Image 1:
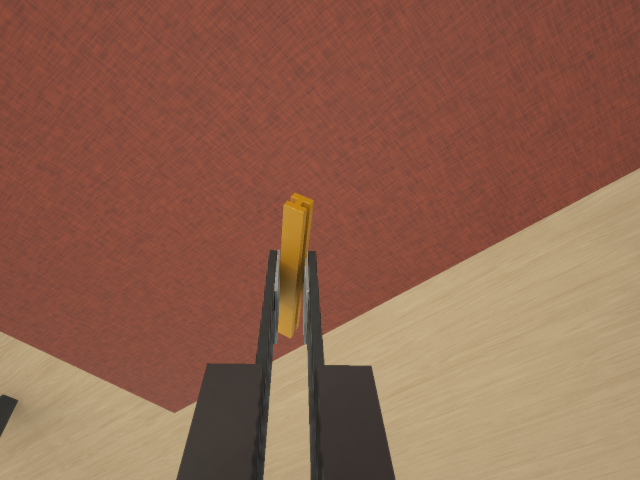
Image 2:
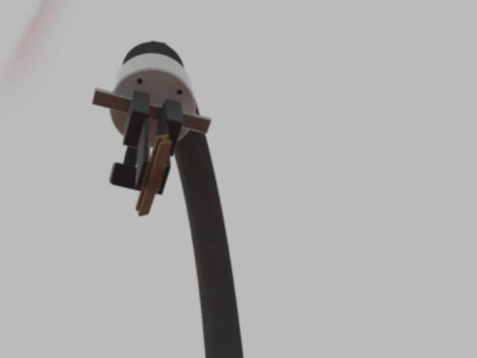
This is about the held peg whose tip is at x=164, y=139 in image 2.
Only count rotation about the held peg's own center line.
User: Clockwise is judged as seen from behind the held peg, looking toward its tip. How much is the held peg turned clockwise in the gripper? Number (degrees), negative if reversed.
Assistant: 28

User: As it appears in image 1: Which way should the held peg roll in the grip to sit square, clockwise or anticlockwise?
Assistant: Anticlockwise

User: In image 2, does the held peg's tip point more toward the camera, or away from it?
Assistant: Toward

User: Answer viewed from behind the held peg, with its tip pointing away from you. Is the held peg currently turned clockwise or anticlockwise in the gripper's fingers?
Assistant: Clockwise

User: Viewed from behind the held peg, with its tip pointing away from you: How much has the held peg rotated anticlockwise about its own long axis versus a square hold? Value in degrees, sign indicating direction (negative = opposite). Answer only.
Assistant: -28
